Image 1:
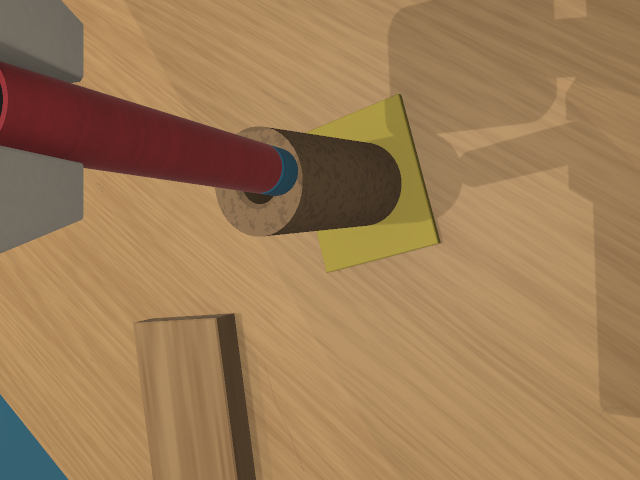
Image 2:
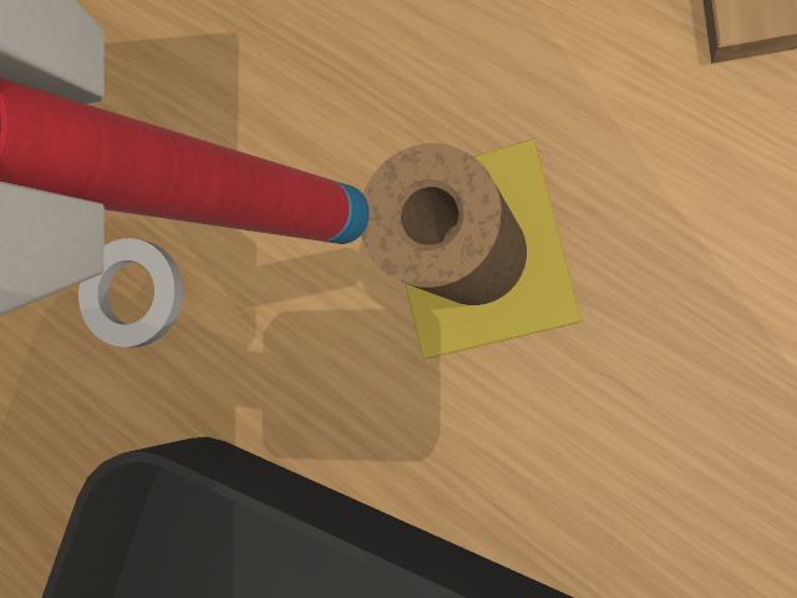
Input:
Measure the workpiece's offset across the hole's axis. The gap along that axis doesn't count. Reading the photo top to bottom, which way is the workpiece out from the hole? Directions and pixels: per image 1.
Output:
Toward the top
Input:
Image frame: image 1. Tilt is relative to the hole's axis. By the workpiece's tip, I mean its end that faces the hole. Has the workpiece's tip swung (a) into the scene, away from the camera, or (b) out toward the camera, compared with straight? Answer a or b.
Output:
a
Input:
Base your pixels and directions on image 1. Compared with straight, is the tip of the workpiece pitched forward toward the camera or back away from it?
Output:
The tip is pitched back away from the camera.
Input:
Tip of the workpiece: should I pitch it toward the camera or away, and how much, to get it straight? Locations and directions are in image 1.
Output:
Toward, 8.3°
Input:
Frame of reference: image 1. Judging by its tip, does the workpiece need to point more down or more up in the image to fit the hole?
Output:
up
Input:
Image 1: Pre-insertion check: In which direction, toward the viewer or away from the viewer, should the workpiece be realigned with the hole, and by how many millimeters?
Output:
Away from the viewer, 13.2 mm
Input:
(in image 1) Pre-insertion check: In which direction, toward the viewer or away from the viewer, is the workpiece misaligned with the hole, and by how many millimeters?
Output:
Toward the viewer, 13.2 mm
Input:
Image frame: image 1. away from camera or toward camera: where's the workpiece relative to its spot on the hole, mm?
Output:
toward camera, 13.2 mm
